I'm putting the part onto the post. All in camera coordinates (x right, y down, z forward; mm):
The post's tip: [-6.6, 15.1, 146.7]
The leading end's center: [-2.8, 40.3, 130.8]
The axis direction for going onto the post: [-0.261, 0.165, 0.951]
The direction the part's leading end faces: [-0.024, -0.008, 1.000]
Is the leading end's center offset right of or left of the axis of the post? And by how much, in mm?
right, 0.8 mm

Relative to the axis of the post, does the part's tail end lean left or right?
left

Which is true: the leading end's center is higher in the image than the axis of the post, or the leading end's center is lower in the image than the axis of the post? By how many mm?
lower, 27.5 mm

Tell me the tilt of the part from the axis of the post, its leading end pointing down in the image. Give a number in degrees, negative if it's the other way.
-10.3
